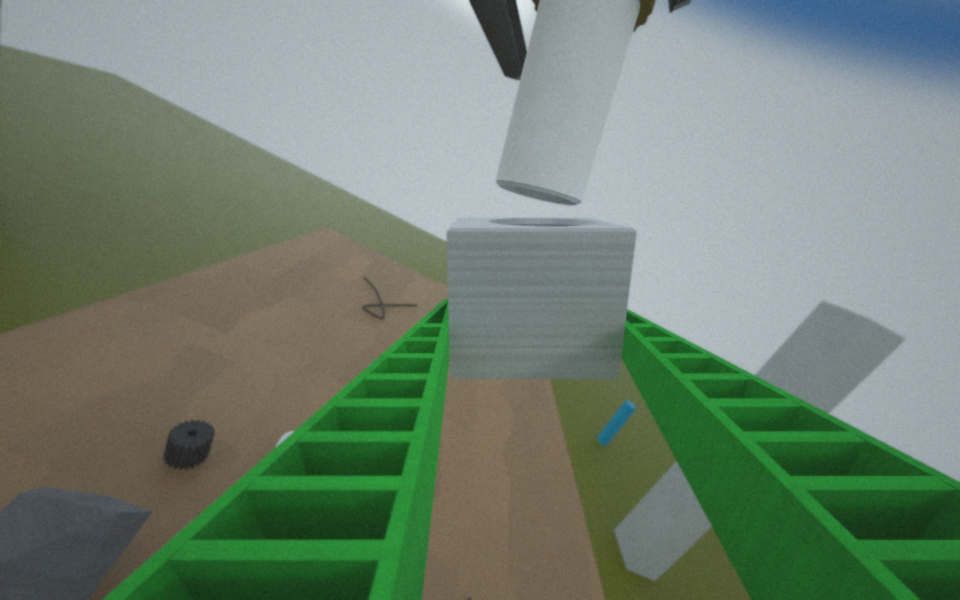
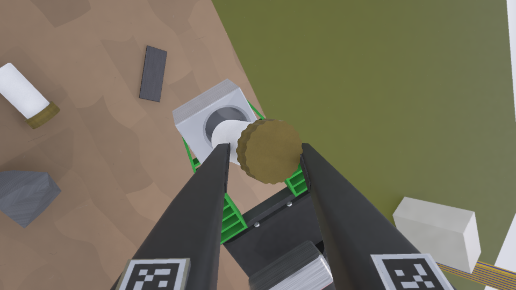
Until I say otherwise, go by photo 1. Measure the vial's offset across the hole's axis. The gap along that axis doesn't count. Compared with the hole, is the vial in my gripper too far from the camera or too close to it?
It's too close to the camera.
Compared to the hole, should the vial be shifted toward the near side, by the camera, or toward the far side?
Toward the far side, 4.5 mm.
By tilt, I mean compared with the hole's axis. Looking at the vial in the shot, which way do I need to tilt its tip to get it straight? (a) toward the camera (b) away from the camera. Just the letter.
b
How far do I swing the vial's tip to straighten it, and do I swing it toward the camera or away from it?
7°, away from the camera
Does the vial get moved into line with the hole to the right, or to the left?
right
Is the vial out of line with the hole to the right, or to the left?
left
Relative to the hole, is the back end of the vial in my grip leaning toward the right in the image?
Yes
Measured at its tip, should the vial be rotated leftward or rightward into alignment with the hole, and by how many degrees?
Rightward, 13°
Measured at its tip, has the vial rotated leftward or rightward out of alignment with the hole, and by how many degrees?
Leftward, 13°
